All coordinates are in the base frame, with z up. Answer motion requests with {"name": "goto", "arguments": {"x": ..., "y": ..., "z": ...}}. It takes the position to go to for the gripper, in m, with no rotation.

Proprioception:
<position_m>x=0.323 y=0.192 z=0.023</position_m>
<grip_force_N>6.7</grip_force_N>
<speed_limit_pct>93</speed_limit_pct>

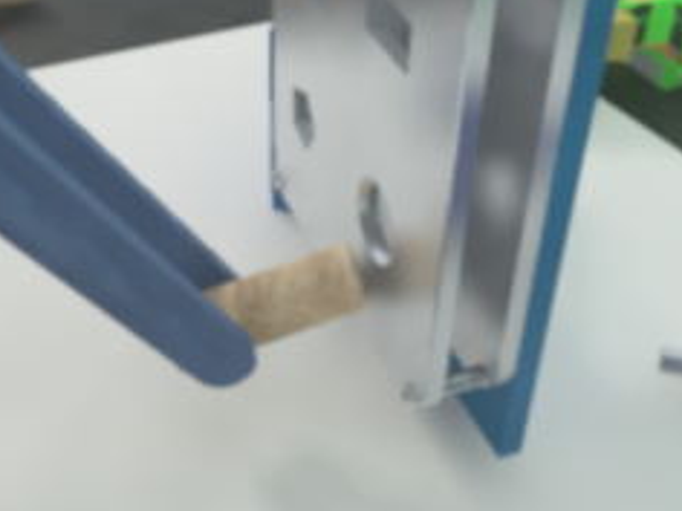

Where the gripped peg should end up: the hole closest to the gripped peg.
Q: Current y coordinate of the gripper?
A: 0.192
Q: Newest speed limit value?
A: 93%
